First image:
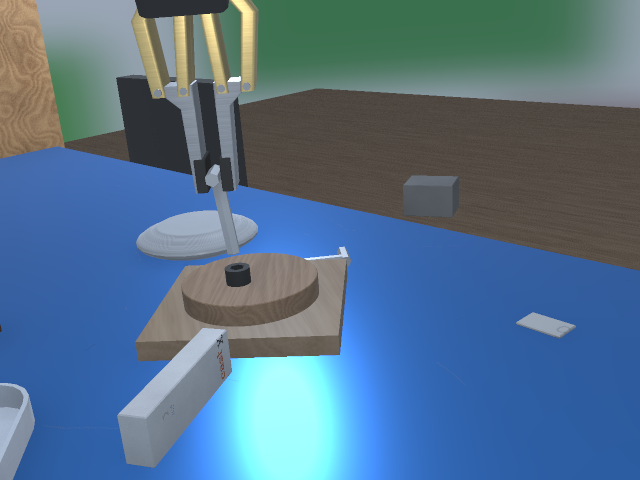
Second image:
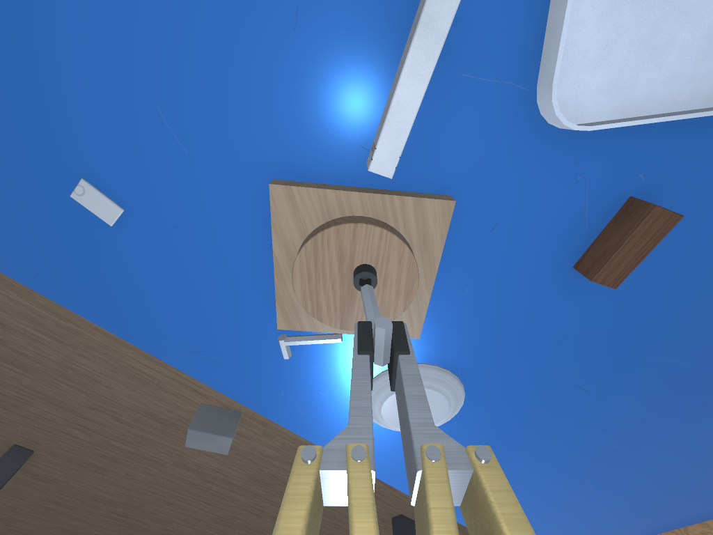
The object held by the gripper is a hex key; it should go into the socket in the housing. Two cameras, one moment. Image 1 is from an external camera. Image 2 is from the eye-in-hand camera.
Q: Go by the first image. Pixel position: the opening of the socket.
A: [237, 267]
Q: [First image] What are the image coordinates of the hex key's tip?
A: [234, 253]
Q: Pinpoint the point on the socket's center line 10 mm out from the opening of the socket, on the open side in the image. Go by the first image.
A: [235, 253]
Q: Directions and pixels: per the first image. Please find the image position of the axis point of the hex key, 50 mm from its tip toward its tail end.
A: [217, 180]
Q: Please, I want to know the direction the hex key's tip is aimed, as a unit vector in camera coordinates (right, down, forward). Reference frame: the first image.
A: [0.17, 0.93, 0.32]
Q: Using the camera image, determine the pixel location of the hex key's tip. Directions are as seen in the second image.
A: [366, 289]
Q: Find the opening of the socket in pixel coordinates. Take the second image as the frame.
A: [365, 282]
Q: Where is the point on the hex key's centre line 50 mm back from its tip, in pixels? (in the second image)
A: [379, 345]
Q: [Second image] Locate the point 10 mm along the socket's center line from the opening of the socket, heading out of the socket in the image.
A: [365, 290]
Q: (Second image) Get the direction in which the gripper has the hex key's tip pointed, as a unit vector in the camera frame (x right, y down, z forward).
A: [-0.10, -0.50, 0.86]
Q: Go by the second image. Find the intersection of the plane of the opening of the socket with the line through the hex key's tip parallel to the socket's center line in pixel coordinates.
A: [366, 280]
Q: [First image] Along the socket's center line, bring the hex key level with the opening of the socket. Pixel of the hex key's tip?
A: [235, 268]
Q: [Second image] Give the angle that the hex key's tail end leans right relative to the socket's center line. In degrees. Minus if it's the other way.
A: 6
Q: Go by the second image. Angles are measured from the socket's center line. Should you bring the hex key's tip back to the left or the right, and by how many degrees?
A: The right, 6°
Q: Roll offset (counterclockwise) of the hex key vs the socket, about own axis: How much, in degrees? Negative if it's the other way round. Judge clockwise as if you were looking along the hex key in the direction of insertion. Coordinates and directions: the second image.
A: 5
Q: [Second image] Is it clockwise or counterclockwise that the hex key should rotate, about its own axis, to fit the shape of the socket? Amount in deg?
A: clockwise, 5 degrees
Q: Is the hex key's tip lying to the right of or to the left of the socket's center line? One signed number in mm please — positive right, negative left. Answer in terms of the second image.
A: 0.7
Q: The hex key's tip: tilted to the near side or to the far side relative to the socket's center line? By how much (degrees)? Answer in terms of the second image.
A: near side, 1 degree
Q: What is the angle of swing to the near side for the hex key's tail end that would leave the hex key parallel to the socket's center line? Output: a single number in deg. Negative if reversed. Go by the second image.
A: 1
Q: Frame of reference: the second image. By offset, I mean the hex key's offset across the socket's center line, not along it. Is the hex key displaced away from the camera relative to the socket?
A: No
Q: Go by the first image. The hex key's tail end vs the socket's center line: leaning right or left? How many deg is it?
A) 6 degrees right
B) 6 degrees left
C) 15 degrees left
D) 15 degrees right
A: B
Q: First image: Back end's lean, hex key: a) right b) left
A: b
